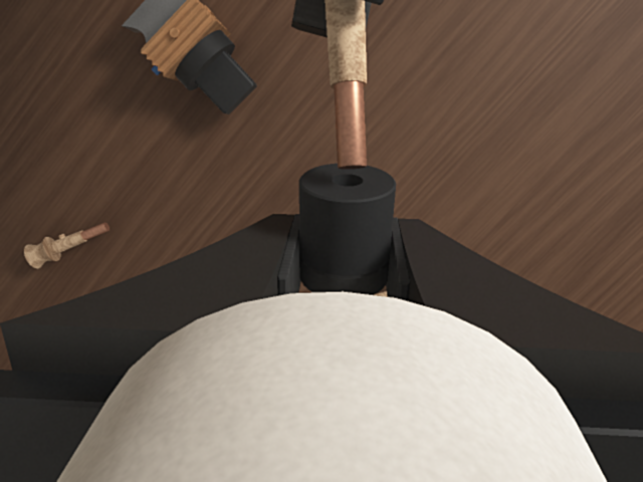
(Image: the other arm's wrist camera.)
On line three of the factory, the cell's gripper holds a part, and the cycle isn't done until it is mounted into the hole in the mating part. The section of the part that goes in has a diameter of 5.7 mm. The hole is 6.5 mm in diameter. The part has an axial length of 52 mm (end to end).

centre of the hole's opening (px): x=347, y=180
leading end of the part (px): x=352, y=167
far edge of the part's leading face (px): x=352, y=169
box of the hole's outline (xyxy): [331, 173, 363, 186]
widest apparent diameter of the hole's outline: 31 px
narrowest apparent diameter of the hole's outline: 12 px
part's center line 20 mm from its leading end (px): x=347, y=65
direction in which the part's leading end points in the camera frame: [0.04, 1.00, 0.01]
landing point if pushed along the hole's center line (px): x=351, y=187
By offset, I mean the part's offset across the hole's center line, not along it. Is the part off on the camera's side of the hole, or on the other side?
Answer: the camera's side
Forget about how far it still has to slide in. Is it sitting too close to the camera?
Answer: Yes
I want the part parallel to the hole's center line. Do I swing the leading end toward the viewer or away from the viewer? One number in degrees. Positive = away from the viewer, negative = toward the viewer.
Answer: 29.3
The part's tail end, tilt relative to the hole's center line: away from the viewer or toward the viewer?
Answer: away
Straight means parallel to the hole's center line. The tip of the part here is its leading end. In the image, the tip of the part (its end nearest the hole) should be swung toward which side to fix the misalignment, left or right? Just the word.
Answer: left
